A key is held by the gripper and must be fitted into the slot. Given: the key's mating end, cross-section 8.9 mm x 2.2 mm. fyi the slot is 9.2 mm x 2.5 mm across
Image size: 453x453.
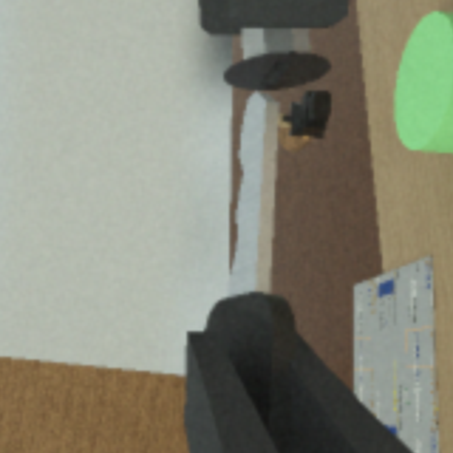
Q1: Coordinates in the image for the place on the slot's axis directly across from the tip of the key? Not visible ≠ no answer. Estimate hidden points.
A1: [276, 75]
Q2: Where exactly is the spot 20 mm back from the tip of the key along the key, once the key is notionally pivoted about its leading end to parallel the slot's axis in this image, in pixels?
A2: [266, 223]
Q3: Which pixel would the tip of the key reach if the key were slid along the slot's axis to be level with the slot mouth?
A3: [258, 94]
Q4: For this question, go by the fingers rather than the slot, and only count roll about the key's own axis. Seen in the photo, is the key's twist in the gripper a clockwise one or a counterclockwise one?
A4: It's a clockwise twist.
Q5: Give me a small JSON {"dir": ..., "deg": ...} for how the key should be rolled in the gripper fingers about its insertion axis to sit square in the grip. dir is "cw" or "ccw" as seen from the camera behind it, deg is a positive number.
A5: {"dir": "ccw", "deg": 15.1}
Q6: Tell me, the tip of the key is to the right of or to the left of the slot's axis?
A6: left
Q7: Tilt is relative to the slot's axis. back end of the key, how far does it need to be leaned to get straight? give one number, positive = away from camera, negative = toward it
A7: +7.9°
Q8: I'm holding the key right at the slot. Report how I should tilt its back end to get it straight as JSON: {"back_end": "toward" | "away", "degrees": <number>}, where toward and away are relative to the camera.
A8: {"back_end": "away", "degrees": 7.9}
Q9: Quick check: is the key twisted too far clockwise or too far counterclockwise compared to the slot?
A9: clockwise
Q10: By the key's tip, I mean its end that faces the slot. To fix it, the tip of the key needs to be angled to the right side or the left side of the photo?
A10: It needs to be angled to the left side.
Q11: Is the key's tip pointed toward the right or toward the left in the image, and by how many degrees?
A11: Toward the right, 6.0°
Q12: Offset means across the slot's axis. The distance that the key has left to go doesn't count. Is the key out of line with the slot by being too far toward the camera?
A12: No
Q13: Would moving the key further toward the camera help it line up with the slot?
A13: Yes
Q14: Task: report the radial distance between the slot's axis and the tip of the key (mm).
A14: 9.1 mm
